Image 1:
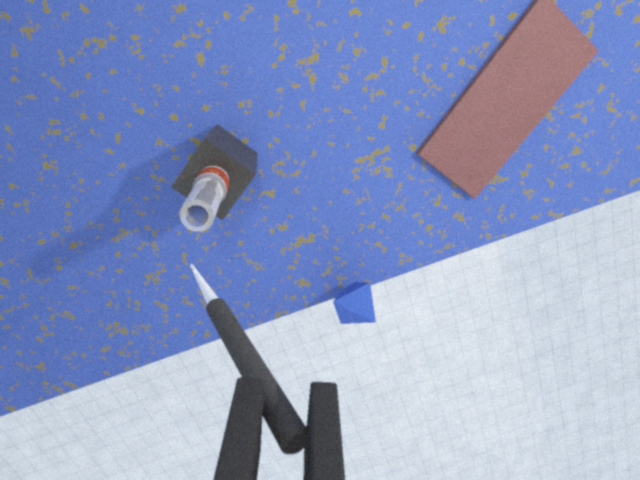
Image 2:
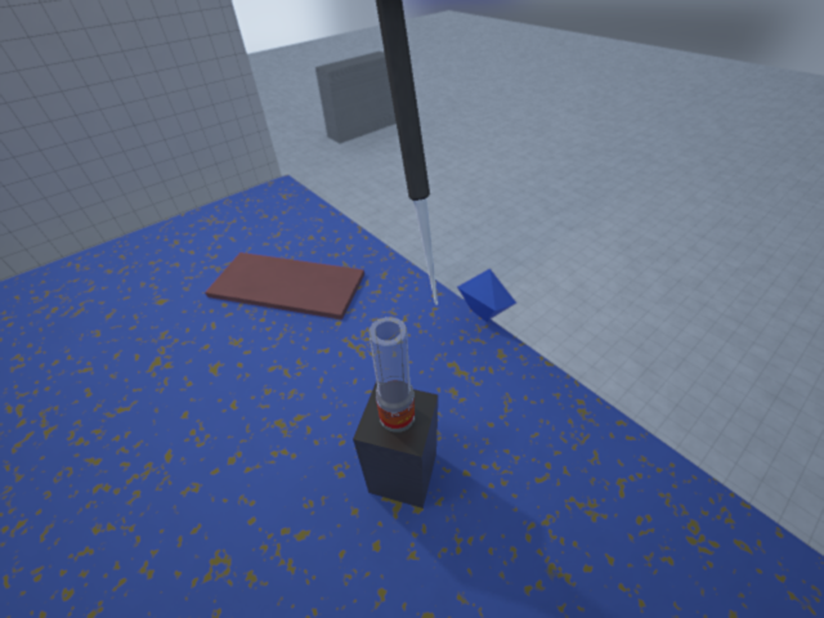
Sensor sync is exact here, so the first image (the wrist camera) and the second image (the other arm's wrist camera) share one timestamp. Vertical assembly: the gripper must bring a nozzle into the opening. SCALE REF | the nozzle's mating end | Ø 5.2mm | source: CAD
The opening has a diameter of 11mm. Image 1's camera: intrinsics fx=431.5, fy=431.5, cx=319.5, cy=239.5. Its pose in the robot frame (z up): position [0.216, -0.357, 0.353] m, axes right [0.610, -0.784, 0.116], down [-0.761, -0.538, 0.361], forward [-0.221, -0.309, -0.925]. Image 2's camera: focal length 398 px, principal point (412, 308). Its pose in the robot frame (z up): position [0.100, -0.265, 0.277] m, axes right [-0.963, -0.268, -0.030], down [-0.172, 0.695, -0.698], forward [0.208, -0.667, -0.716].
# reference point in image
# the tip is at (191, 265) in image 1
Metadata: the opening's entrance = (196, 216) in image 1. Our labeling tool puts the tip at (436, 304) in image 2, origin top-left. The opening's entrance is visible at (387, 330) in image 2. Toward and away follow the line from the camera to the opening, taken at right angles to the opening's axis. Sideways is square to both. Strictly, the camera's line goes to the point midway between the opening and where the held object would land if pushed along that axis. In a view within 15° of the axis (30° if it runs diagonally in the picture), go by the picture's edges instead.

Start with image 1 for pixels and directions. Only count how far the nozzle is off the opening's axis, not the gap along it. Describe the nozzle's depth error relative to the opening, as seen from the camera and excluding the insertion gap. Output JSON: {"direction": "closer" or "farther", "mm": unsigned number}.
{"direction": "farther", "mm": 20}

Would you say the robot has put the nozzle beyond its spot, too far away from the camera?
Yes

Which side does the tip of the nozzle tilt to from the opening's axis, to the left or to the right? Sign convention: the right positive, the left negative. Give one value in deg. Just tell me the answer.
-19

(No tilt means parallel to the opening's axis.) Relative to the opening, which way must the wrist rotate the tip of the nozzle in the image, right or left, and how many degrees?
Right, 19 degrees

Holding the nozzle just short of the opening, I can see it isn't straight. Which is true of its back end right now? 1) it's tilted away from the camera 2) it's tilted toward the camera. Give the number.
2
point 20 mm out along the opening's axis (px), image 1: (190, 230)
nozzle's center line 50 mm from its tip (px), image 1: (220, 313)
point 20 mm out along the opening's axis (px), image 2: (384, 296)
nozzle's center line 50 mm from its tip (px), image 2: (417, 180)
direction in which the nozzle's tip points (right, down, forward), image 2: [0.17, 0.88, 0.44]
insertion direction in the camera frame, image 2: [0.03, 0.70, 0.72]
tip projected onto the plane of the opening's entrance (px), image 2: (436, 320)
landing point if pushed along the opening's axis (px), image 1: (194, 256)
